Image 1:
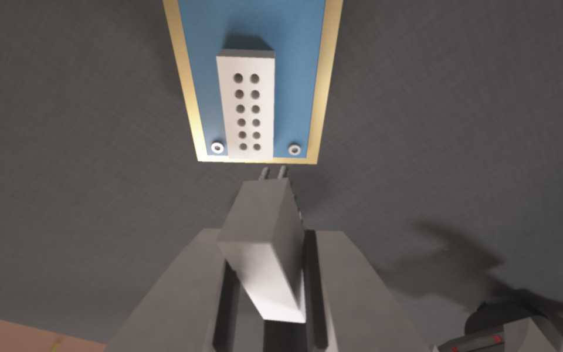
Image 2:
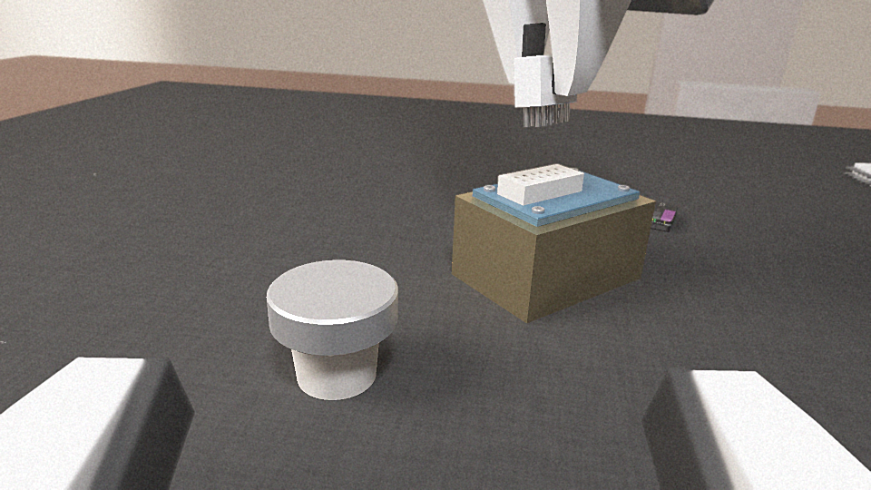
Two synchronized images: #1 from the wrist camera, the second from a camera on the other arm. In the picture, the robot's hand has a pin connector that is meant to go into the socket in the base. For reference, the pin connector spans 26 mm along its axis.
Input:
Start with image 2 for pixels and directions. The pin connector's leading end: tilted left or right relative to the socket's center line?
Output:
right

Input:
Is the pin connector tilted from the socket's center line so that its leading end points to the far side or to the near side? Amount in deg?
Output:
8.2° to the near side

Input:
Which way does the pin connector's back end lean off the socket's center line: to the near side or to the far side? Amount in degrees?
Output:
8.2° to the far side

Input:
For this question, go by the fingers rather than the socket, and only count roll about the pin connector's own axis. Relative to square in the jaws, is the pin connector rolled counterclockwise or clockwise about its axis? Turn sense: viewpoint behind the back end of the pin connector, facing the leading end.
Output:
counterclockwise

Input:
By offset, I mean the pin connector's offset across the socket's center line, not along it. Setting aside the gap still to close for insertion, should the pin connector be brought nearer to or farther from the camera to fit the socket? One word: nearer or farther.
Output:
farther

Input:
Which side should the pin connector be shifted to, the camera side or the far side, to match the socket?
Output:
The far side, 19.4 mm.

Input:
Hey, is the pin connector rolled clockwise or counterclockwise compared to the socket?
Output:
counterclockwise

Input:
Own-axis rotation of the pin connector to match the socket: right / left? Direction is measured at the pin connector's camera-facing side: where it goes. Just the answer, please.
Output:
left
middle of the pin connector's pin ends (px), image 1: [286, 203]
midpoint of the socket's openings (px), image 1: [248, 115]
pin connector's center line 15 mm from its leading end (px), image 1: [276, 245]
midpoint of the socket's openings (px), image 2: [542, 174]
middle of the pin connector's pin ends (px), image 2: [547, 124]
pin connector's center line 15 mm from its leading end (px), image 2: [547, 86]
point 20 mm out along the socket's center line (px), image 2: [546, 131]
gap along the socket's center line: 27.4 mm
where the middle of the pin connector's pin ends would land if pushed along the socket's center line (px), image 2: [540, 187]
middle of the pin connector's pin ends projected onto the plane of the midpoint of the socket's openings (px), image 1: [285, 151]
